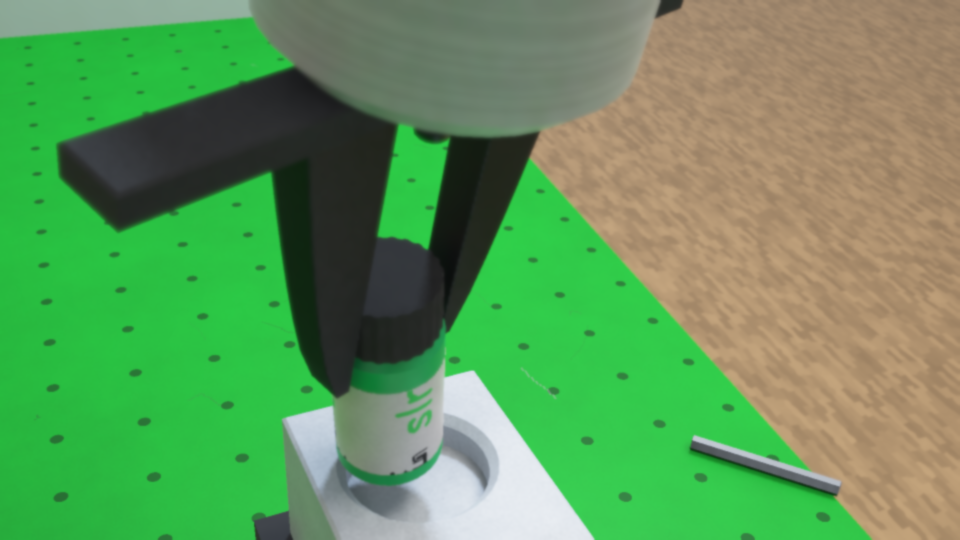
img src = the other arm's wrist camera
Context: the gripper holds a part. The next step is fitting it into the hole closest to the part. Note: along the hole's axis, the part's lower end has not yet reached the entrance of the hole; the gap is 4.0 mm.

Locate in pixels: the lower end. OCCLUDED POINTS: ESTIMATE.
(389, 447)
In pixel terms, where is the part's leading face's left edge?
(346, 448)
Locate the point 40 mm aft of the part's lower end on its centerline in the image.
(386, 314)
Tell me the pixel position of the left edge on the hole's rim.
(345, 463)
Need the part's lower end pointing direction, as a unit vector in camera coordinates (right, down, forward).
[-0.04, 0.73, 0.68]
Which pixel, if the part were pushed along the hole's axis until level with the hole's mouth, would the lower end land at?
(389, 461)
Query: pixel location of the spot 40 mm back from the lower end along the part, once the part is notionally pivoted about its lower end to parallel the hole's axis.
(388, 290)
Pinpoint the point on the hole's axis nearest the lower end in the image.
(418, 448)
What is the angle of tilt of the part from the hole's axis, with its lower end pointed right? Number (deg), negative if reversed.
1
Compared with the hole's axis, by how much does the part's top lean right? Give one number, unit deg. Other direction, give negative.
-1
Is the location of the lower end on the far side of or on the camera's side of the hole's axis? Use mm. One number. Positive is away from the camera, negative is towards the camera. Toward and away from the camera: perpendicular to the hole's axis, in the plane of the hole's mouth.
0
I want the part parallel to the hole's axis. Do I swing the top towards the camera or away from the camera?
Away
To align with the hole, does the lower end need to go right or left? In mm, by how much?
Right, 6 mm
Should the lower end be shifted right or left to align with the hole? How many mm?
Right, 6 mm
